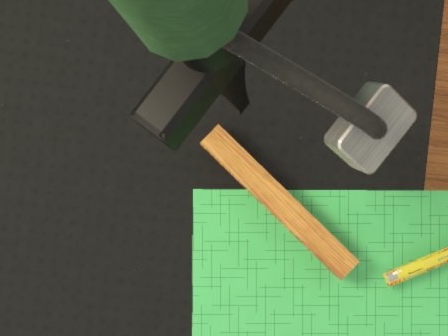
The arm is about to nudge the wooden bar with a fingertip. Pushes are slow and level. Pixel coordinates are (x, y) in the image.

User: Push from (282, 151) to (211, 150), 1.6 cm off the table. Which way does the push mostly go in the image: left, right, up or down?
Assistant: left

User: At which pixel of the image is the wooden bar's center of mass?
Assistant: (278, 201)

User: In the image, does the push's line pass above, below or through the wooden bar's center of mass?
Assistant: Above it

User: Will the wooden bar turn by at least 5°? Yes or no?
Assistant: Yes
